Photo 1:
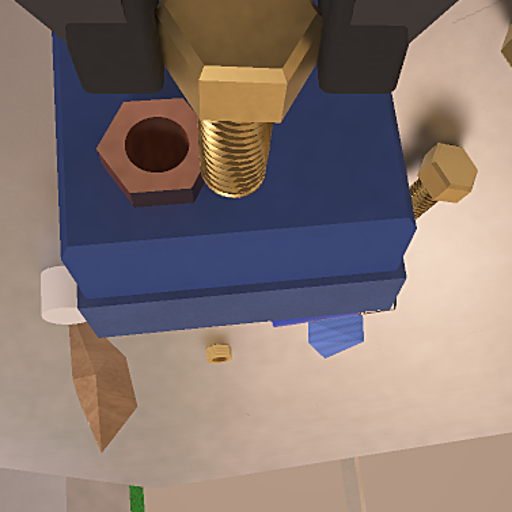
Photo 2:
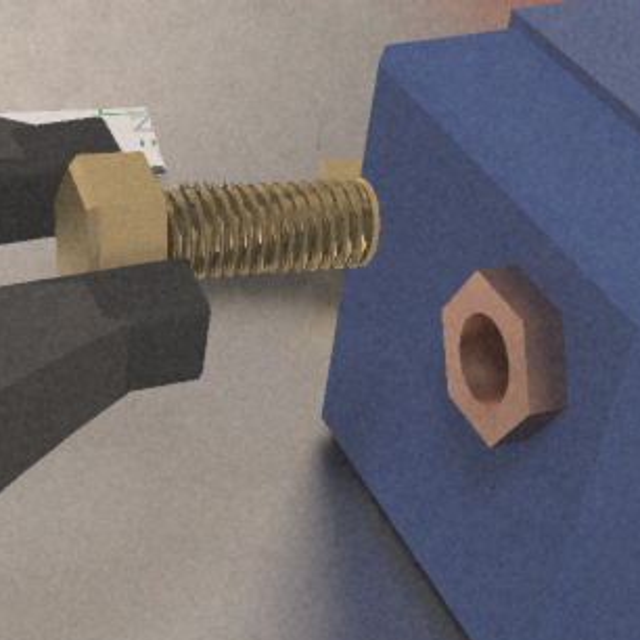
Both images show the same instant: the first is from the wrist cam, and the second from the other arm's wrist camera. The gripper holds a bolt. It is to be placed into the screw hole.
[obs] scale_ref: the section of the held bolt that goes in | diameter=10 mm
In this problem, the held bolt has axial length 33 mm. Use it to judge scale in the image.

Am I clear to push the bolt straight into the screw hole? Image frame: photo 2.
Not yet. Swing the bolt's back end 4.5° down in the image, pivoting on its tip. Move the bolt 17.3 mm down in the image and 1.5 mm toward the camera. Then guide it straight in.
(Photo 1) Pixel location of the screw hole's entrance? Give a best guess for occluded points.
(157, 144)
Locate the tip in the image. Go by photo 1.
(232, 169)
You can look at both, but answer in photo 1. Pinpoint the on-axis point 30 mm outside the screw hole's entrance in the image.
(124, 7)
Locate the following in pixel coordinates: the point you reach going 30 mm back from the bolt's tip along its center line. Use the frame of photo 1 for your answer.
(240, 30)
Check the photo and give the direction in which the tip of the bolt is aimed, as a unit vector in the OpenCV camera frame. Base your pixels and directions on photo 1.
[-0.13, 0.21, 0.97]
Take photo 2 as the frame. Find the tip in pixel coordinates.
(362, 221)
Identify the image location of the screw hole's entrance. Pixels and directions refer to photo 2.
(483, 360)
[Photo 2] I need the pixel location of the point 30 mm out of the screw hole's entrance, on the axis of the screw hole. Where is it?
(234, 406)
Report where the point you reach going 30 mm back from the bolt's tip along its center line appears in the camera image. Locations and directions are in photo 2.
(101, 240)
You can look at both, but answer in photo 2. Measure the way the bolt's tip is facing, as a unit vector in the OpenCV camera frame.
[0.97, -0.11, 0.22]
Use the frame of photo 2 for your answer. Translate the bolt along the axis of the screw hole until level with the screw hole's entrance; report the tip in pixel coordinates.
(454, 207)
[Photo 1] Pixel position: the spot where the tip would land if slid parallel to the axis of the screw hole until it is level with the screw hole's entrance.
(235, 206)
